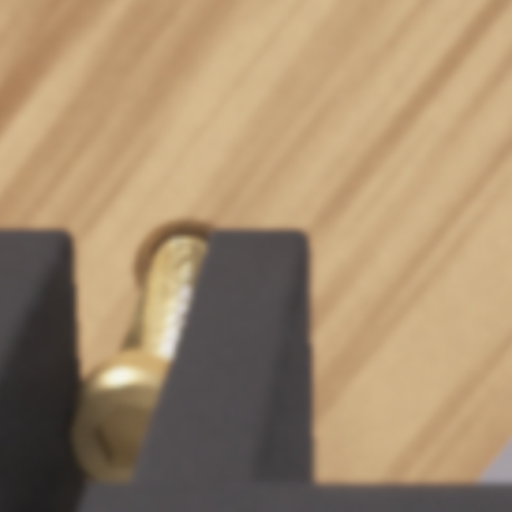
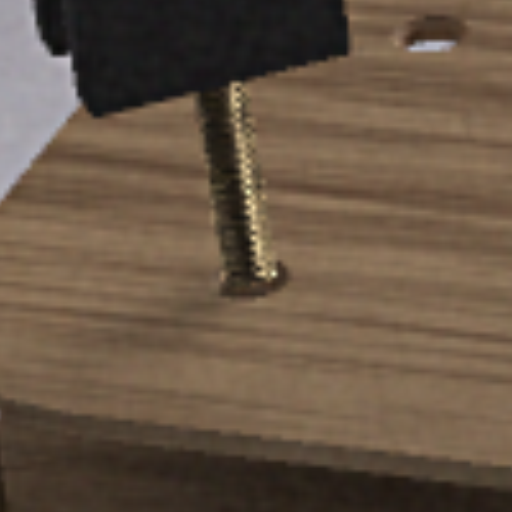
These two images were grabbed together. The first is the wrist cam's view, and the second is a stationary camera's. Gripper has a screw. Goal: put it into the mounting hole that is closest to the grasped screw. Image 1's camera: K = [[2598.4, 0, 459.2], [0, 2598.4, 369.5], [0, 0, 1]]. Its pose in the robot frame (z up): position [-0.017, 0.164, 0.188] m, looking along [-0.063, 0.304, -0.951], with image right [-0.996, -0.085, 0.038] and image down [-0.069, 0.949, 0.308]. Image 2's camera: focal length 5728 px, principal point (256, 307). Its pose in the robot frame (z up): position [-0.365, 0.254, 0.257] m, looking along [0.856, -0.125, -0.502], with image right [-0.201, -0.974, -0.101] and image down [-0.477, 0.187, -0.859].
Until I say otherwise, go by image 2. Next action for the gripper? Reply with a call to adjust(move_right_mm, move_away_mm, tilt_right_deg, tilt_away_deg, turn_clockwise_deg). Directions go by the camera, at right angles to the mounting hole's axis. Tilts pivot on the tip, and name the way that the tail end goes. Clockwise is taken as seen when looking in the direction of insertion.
adjust(0.0, 0.1, 2, -2, 0)
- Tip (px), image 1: (188, 272)
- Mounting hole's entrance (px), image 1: (187, 271)
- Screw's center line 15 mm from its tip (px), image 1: (157, 362)
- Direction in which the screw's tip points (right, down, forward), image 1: [0.00, -0.33, 0.94]
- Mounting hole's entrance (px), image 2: (249, 278)
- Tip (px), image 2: (249, 275)
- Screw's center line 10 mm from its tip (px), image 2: (230, 153)
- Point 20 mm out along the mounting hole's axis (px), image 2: (220, 33)
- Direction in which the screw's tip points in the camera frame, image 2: [0.13, 0.87, 0.47]
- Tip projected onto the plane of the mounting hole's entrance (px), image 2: (249, 278)
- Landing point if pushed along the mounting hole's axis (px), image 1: (188, 271)
